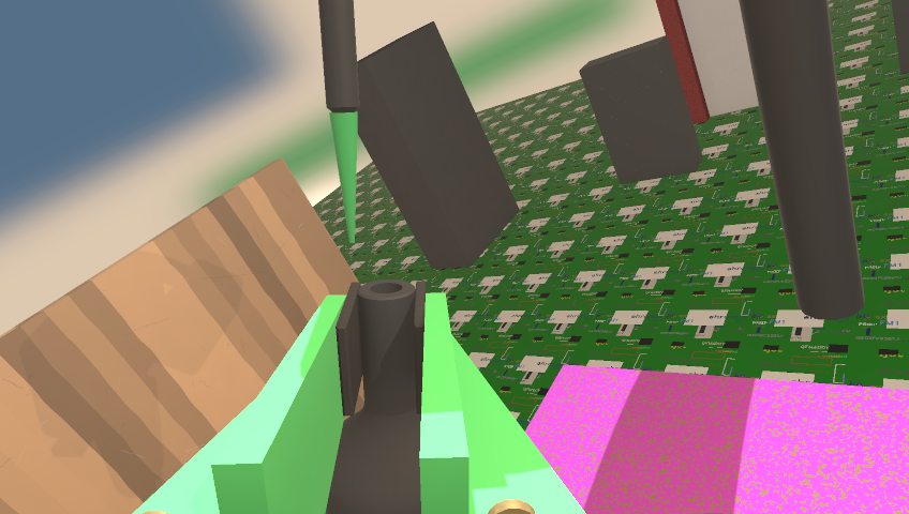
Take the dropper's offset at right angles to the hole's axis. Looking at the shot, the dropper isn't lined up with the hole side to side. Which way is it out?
Left
